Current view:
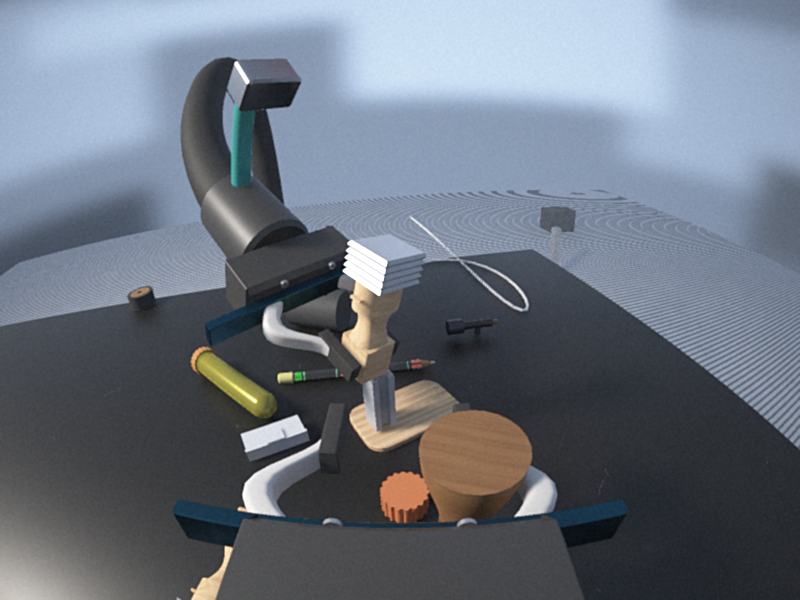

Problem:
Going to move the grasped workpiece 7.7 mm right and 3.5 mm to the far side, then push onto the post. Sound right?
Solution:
No. Swing the grasped workpiece's back end 13 degrees left and 4 degrees to the far side, pivoting on its bottom. Turn it 16 degrees clockwise, as seen from its back end. Then make that move, and push it straight on.
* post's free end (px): [377, 370]
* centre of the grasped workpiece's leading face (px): [363, 367]
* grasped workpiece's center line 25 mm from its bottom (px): [370, 331]
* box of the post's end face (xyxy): [365, 363, 388, 378]
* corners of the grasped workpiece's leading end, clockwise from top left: [337, 363], [364, 352], [388, 371], [361, 385]
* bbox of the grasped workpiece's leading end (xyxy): [337, 352, 388, 385]
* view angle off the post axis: 53 degrees
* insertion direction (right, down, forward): [0.03, 0.89, 0.45]
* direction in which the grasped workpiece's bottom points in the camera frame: [-0.21, 0.85, 0.48]
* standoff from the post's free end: 5.6 mm
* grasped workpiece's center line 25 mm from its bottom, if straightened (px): [359, 329]
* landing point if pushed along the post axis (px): [363, 375]
